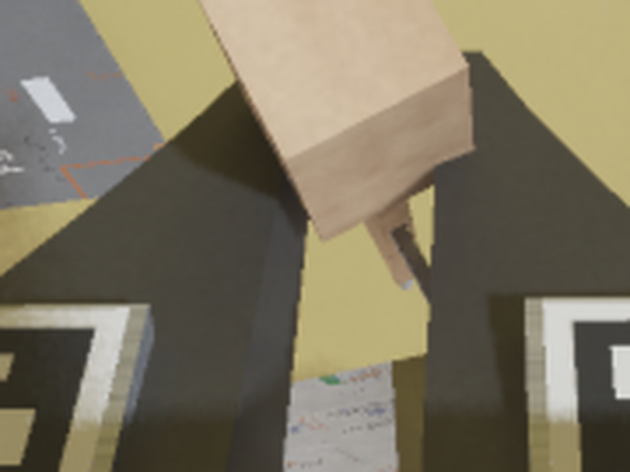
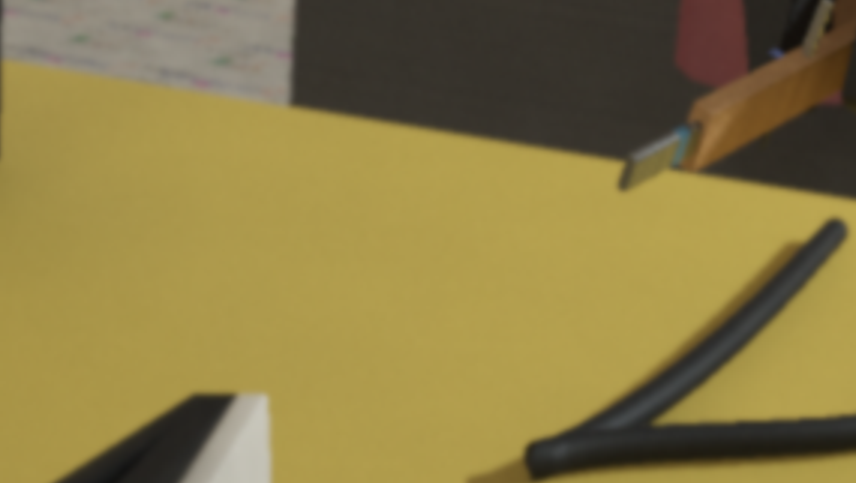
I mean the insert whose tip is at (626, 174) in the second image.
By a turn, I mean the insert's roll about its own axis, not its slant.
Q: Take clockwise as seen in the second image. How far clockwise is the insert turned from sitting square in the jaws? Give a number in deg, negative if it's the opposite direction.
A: 28
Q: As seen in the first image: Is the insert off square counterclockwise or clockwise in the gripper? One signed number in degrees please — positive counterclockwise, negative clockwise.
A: 28
